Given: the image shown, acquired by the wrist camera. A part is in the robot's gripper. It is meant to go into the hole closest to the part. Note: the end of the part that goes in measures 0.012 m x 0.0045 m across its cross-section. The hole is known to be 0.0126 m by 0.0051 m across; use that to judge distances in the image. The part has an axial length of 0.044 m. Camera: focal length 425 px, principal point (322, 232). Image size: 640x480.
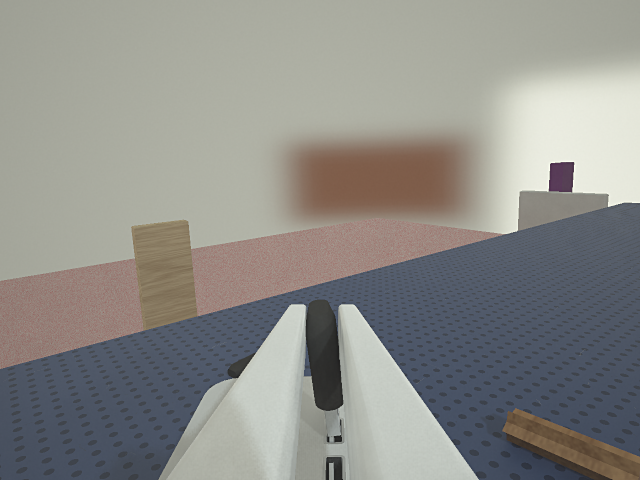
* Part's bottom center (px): (333, 424)
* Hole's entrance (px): (334, 430)
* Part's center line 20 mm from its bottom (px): (327, 373)
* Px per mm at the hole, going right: 2.9
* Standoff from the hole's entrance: 2.5 mm
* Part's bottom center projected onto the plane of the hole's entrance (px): (333, 430)
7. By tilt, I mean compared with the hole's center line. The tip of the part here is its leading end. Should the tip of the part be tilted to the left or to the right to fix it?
The tip should be tilted to the left.
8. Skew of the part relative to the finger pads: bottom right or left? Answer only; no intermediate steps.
Right
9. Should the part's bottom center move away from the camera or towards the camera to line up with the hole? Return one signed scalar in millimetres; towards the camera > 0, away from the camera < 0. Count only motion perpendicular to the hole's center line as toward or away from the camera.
-0.2
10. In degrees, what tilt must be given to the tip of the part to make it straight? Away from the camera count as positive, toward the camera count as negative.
-4°
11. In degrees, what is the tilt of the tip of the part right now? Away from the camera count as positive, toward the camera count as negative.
+4°
